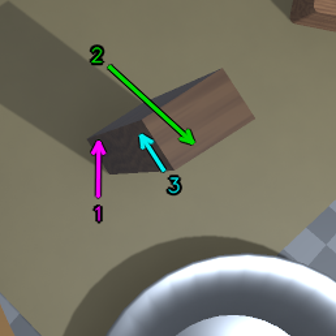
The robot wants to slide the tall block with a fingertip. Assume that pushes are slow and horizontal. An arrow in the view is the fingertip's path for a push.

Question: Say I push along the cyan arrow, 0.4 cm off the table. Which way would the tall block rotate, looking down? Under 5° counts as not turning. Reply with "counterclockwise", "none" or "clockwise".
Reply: counterclockwise
